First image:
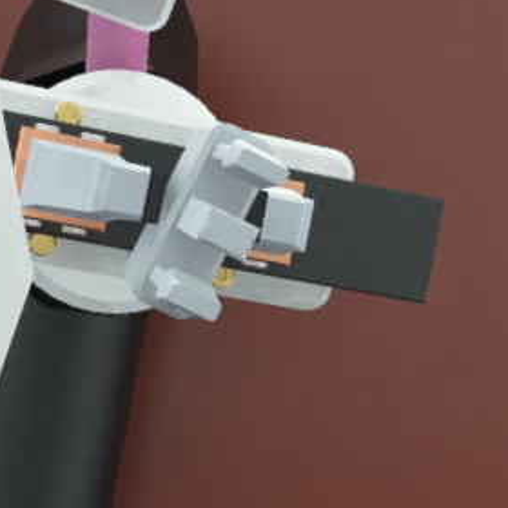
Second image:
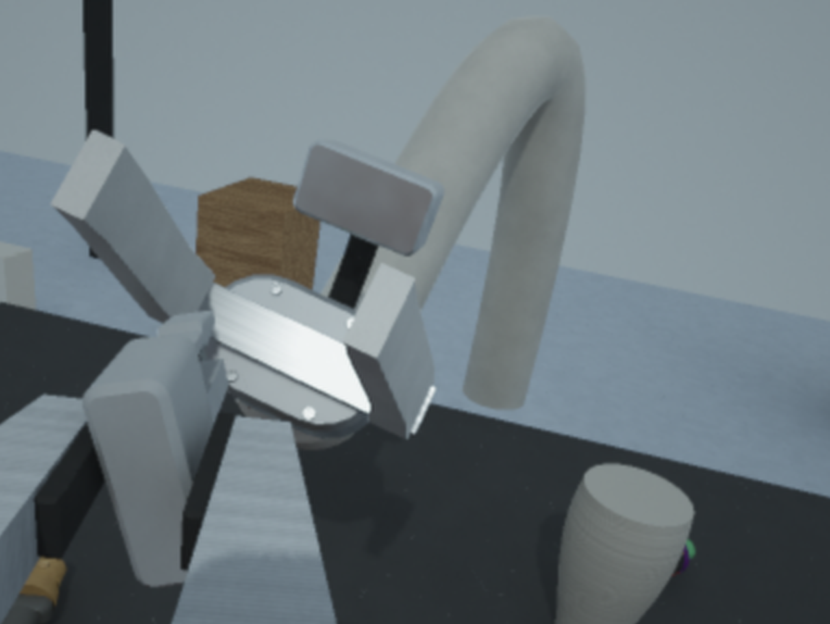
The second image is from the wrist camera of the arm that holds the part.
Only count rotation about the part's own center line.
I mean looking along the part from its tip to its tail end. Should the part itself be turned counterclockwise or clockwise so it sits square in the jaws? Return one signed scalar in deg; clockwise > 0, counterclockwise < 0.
-15.5

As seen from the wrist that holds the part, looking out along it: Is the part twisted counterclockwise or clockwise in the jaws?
Counterclockwise

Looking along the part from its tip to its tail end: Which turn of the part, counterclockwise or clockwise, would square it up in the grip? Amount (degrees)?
15.5° counterclockwise

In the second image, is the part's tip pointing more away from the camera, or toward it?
Away
